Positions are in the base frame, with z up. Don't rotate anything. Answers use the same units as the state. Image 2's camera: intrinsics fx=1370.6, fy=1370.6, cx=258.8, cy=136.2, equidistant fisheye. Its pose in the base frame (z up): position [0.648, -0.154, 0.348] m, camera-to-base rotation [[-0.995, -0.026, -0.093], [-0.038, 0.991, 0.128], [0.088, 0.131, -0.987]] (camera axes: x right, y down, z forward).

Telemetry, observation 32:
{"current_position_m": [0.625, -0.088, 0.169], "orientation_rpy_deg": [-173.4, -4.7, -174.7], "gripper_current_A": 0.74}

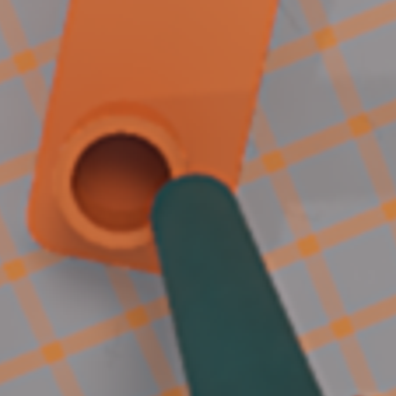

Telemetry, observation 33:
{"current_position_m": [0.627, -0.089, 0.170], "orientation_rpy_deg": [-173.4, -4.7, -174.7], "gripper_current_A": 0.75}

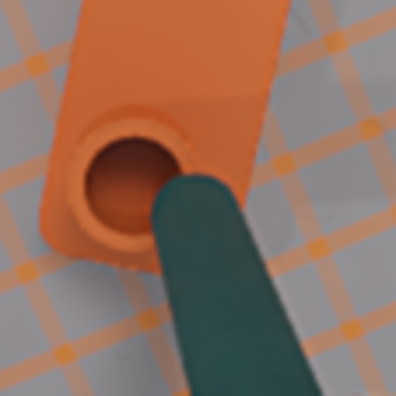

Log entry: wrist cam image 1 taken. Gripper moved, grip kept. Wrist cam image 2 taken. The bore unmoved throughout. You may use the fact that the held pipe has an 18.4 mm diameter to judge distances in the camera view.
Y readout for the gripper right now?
-0.089 m
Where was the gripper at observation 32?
[0.625, -0.088, 0.169]
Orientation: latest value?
[-173.4, -4.7, -174.7]
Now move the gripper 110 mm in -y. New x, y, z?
[0.627, -0.199, 0.170]
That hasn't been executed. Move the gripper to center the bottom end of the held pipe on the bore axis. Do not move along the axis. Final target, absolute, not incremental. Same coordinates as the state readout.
[0.639, -0.094, 0.170]
